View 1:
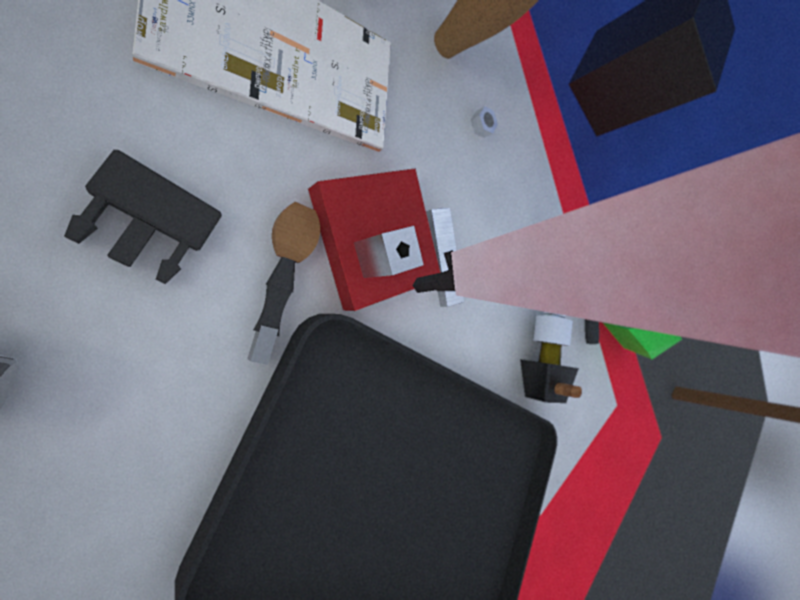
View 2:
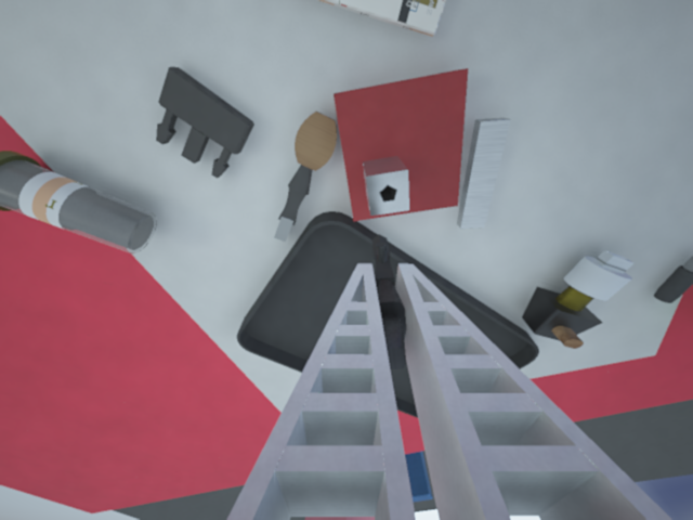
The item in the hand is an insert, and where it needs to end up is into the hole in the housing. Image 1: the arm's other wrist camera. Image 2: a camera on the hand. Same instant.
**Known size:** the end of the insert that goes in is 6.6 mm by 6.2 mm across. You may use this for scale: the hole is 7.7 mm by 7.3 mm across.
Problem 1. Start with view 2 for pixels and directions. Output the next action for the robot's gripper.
Swing the insert's rear end 5 deg away from the camera, pivoting on its tip. Shift the insert 9.5 mm right and 14.0 mm toward the camera. Then push it straight in.
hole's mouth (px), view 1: (403, 250)
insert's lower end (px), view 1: (418, 285)
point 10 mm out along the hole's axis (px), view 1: (416, 247)
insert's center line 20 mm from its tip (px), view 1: (448, 280)
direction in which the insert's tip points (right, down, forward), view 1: [-0.50, 0.06, 0.87]
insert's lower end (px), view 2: (379, 240)
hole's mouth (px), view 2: (388, 194)
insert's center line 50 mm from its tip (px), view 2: (389, 317)
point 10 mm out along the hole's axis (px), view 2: (391, 202)
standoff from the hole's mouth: 14.0 mm
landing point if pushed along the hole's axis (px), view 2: (376, 226)
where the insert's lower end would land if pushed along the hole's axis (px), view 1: (400, 286)
